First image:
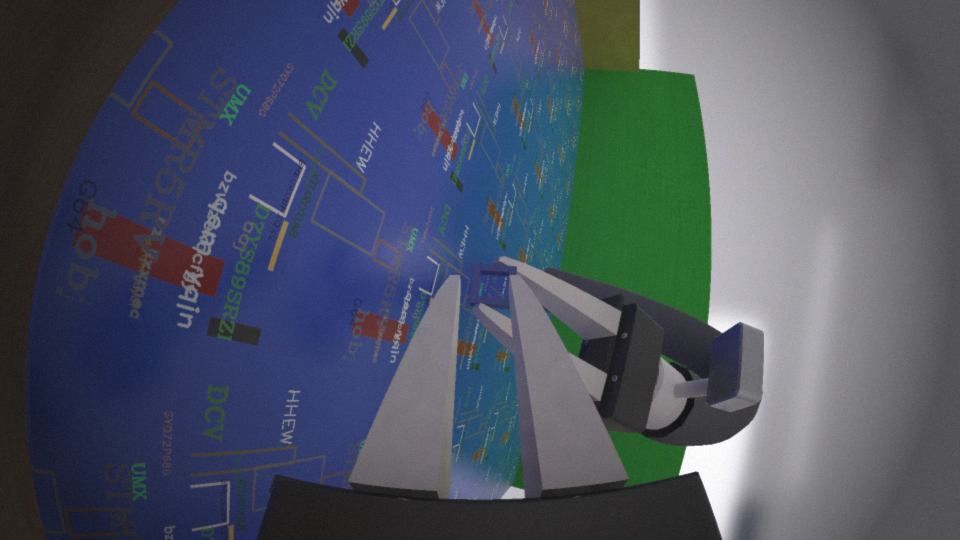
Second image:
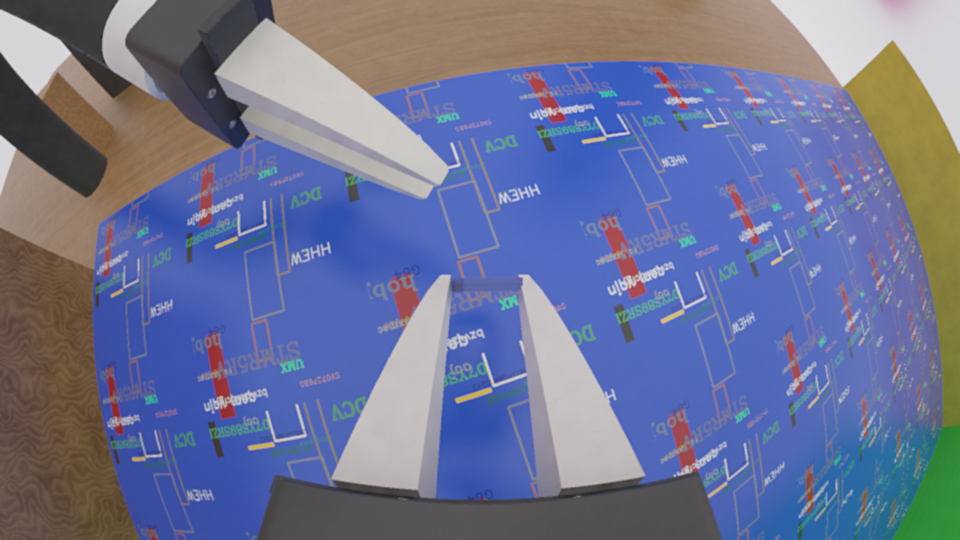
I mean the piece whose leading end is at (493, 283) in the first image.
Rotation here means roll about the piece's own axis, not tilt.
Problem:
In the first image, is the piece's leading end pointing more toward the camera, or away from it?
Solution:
toward

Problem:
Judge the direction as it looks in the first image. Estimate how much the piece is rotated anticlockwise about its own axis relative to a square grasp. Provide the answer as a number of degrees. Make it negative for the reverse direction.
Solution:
15

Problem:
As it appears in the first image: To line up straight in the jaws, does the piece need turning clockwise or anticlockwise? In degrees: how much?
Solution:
clockwise, 15°

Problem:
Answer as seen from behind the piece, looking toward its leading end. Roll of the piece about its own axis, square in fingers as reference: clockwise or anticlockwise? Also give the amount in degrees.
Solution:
clockwise, 15°

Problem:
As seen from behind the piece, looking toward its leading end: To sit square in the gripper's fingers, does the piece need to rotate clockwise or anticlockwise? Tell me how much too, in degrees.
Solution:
anticlockwise, 15°
